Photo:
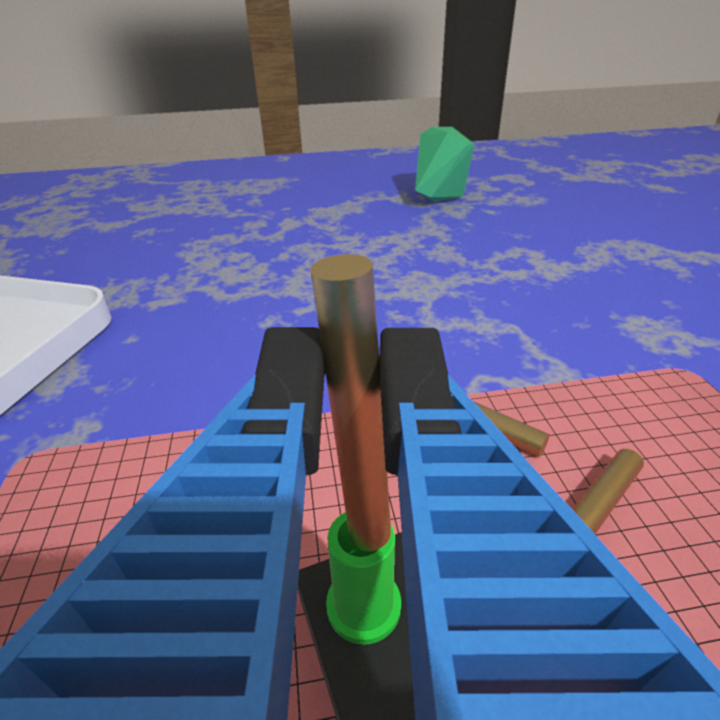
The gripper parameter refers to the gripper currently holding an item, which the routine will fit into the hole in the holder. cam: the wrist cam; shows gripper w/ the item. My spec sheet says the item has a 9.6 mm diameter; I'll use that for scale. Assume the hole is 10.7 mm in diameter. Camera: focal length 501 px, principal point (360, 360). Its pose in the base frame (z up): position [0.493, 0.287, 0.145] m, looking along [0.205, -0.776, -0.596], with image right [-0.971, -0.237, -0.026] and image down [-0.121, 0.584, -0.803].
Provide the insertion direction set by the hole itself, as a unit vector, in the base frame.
[0.00, 0.00, -1.00]
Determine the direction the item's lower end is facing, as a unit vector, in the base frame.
[-0.06, 0.02, -1.00]
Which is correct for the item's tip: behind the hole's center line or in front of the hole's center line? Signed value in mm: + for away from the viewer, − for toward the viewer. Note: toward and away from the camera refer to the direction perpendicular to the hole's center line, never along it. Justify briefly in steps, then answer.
Lower end at (369, 532), hole at (361, 535)
Gap along the axis ≈ 1.6 mm
Pushed straight in, it lands at (370, 536)
Its miss has a component of 1.2 px toward the viewer
Scale that way ≈ 3.87 px/mm
Offset = 1.2 / 3.87 = 0.3 mm
So: -0.3
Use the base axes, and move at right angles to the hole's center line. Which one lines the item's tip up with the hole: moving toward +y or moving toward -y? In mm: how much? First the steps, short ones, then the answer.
Move to the right ≈ -2.0 mm, along [-0.97, -0.26, 0.00]
Move away from the viewer ≈ 0.3 mm, along [0.26, -0.97, 0.00]
y: -2.0 × -0.26 + 0.3 × -0.97 = 0.2 mm
So: 0.2 mm +y
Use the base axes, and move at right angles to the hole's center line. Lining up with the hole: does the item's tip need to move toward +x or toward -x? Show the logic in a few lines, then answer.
Move to the right ≈ -2.0 mm, along [-0.97, -0.26, 0.00]
Move away from the viewer ≈ 0.3 mm, along [0.26, -0.97, 0.00]
x: -2.0 × -0.97 + 0.3 × 0.26 = 2.0 mm
So: +x
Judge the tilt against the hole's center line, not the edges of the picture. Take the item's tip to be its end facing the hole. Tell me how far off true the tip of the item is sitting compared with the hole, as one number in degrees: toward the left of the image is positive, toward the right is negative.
-3°
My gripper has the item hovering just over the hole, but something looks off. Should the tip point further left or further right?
Further left.
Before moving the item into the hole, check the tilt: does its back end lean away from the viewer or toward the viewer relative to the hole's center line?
away
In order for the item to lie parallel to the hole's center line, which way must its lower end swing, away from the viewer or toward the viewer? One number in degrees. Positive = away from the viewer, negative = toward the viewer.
+2
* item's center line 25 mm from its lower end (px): (361, 452)
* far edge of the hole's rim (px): (360, 515)
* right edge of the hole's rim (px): (384, 534)
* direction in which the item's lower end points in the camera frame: [0.08, 0.82, 0.57]
